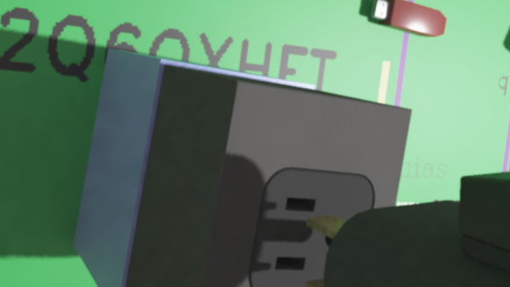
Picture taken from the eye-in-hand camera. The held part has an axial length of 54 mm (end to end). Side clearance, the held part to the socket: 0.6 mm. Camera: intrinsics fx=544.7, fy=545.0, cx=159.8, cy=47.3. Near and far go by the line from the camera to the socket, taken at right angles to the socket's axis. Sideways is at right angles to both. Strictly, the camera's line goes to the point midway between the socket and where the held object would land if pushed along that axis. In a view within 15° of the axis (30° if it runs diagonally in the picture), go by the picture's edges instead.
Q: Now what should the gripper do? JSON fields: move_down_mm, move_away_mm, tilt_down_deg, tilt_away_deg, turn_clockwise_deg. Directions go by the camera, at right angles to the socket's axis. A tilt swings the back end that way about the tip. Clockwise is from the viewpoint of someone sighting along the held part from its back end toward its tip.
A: {"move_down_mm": 0.2, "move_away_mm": -0.4, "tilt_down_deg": 2, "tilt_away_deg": 2, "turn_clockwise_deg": 9}
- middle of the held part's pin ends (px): (338, 247)
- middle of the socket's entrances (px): (314, 234)
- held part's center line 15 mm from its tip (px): (394, 277)
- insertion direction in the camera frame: [-0.38, -0.06, 0.92]
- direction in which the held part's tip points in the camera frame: [-0.37, -0.02, 0.93]
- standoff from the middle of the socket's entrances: 7.1 mm
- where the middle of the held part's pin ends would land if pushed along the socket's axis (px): (316, 234)
